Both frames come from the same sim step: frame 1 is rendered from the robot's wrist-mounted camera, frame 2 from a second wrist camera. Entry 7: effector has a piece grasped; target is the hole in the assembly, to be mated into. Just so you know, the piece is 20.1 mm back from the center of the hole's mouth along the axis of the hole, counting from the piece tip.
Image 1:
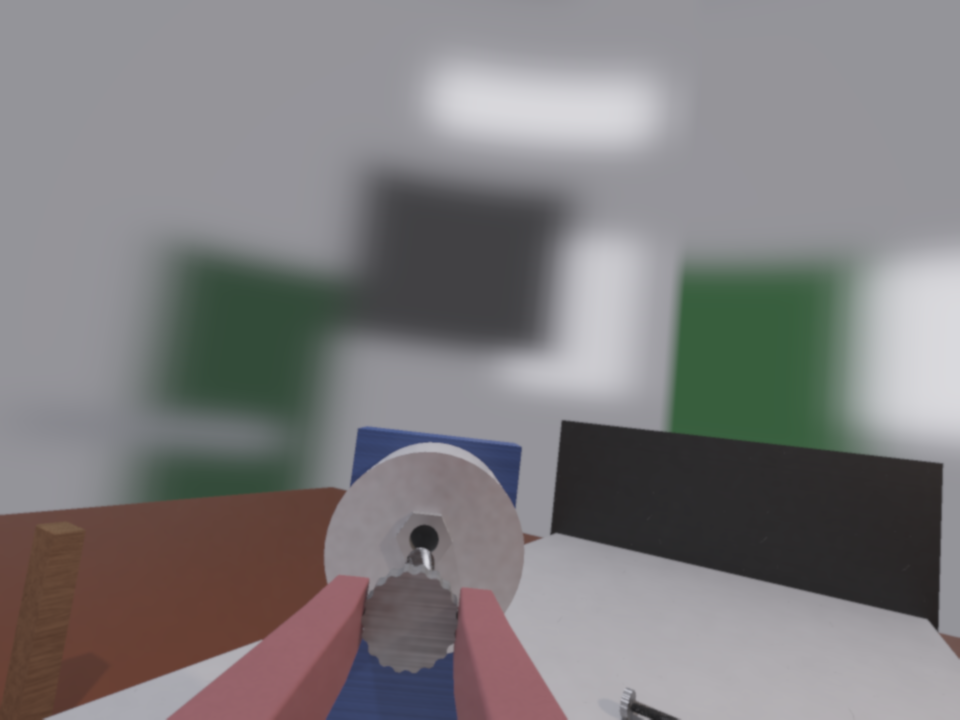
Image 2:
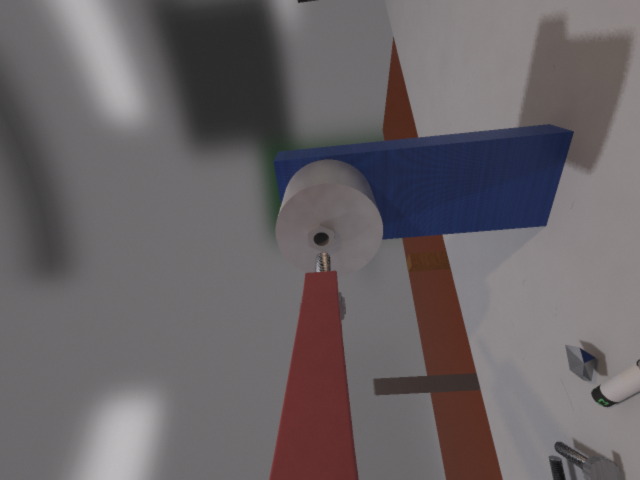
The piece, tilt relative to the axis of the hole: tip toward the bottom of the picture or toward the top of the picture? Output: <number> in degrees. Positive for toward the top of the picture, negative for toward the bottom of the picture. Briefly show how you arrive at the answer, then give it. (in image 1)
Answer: Tip at [420, 562]
30 mm back along its center line: [413, 602]
If it were straight, that would be at [413, 602]
The difference has a component of 0.0 px toward the bottom of the picture
At about 4.82 px/mm, that's 0.0 / 4.82 = 0.0 mm
Its tail end leans asin(0.0 / 30) = 0° that way
So: 0
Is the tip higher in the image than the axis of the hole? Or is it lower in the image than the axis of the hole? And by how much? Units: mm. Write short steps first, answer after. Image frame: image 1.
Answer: Tip at [420, 562], hole at [424, 539]
Gap along the axis ≈ 20.1 mm
Pushed straight in, it lands at [423, 543]
Its miss has a component of 3.7 px toward the bottom of the picture
Scale that way ≈ 3.31 px/mm
Offset = 3.7 / 3.31 = 1.1 mm
So: lower, 1.1 mm
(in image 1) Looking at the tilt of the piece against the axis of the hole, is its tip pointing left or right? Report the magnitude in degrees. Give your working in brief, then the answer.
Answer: Tip at [420, 562]
30 mm back along its center line: [413, 602]
If it were straight, that would be at [413, 602]
The difference has a component of 0.5 px right
At about 4.67 px/mm, that's 0.5 / 4.67 = 0.1 mm
Its tail end leans asin(0.1 / 30) = 0° that way
So: 0°
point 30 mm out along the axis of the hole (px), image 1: [418, 568]
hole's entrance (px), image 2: [321, 239]
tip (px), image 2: [323, 258]
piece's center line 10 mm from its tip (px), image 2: [323, 269]
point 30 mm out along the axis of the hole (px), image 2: [320, 269]
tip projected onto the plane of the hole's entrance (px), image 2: [323, 238]
